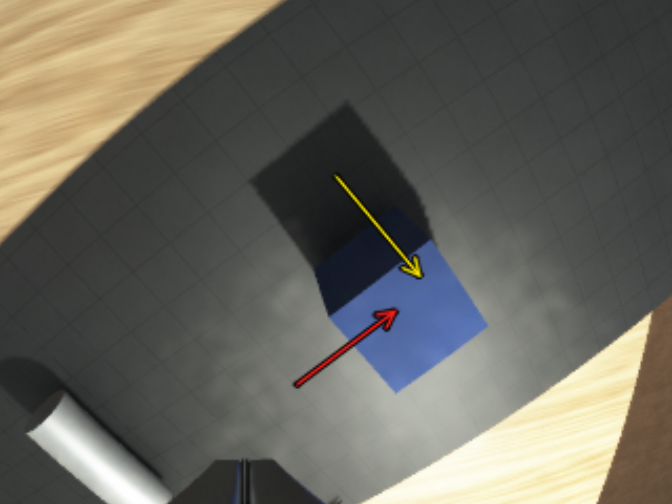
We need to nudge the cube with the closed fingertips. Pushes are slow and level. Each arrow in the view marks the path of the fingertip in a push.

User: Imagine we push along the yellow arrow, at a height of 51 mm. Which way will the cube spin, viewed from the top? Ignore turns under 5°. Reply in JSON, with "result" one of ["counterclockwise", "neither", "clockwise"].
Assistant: {"result": "clockwise"}
